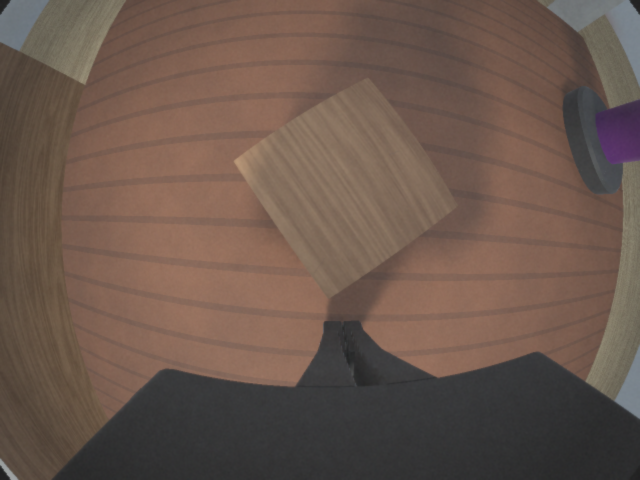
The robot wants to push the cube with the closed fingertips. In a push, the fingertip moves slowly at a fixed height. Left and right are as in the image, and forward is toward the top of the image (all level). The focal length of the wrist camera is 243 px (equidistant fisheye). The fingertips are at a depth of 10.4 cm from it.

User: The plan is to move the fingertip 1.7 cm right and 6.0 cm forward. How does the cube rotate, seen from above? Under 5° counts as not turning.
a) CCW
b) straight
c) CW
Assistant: a

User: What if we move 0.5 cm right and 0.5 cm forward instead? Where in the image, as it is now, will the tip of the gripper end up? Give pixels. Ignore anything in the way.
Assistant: [353, 324]
